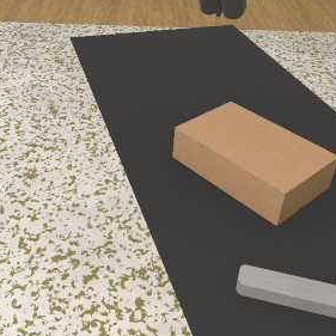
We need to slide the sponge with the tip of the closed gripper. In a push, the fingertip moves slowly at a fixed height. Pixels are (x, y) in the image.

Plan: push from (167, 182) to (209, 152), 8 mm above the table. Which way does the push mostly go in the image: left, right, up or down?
right

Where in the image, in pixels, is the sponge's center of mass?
(251, 156)

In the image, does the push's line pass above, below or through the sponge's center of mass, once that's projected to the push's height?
Above it

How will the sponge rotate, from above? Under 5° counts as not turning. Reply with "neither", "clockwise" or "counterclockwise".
clockwise
